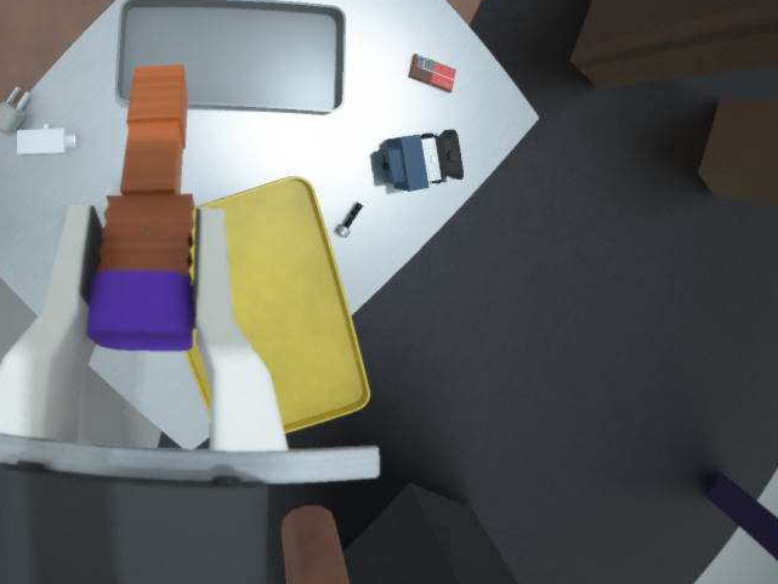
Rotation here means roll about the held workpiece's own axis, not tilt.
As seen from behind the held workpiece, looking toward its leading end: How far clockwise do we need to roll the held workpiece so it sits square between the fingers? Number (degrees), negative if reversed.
5

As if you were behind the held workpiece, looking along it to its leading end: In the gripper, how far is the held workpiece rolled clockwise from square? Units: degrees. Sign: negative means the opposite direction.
-5
